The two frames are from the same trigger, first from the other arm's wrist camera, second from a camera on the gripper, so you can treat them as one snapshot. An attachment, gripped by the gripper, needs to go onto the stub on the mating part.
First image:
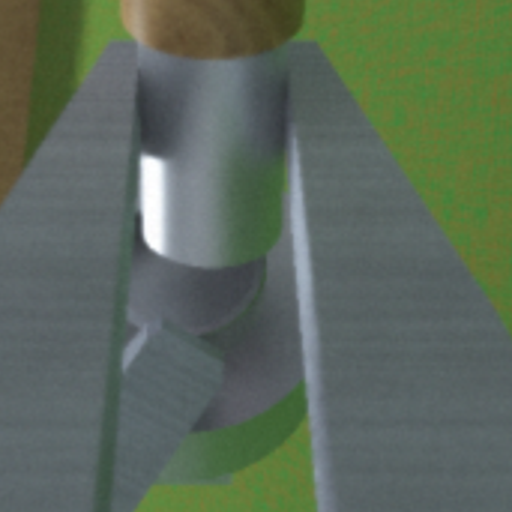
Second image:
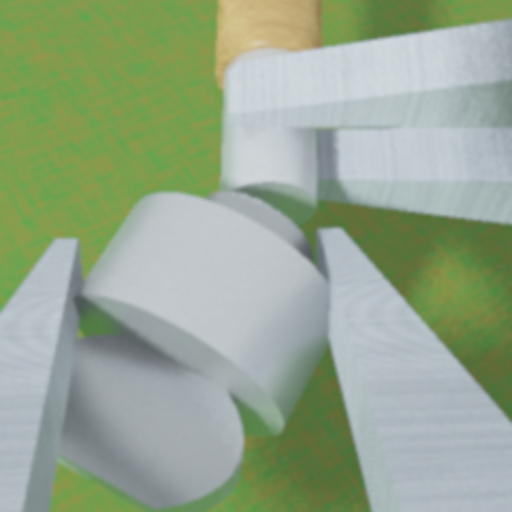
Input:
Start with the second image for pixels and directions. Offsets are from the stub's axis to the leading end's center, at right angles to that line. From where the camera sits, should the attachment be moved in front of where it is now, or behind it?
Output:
behind
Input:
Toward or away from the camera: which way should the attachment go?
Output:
Away from the camera
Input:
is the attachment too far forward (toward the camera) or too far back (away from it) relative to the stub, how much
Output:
too far forward, 4 mm
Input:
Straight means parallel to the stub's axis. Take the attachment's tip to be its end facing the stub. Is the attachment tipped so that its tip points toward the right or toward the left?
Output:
Its tip points toward the right.
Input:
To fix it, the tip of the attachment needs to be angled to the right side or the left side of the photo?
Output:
It needs to be angled to the left side.
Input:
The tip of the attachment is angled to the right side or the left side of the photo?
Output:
It is angled to the right side.
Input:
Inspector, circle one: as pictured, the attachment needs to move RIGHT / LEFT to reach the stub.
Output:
Right
